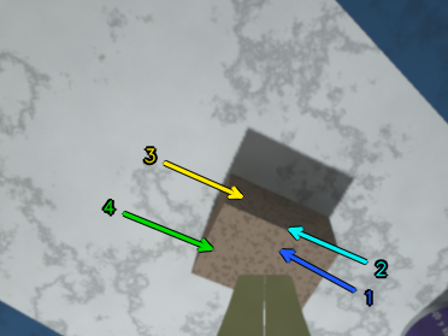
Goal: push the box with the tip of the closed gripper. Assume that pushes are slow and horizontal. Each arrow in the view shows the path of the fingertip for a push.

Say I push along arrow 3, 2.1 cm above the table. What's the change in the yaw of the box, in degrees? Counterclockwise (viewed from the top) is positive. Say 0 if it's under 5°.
-15
